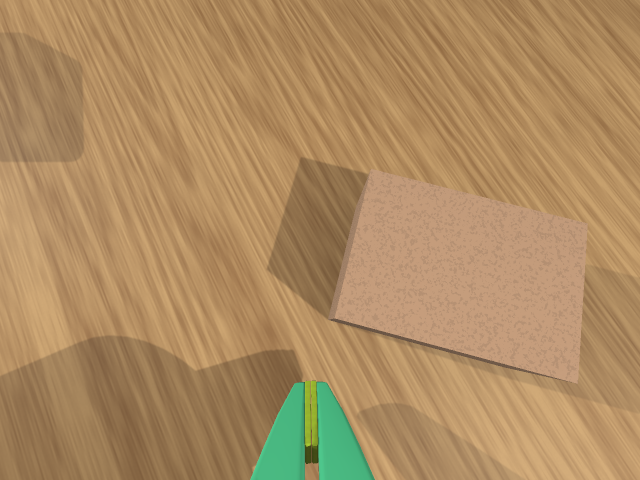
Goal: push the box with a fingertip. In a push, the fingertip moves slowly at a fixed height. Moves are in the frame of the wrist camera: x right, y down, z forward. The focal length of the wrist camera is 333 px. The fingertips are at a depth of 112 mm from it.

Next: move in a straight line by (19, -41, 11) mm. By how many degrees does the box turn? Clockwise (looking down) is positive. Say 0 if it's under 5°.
26

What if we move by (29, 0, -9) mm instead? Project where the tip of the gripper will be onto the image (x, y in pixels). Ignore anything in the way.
(401, 401)
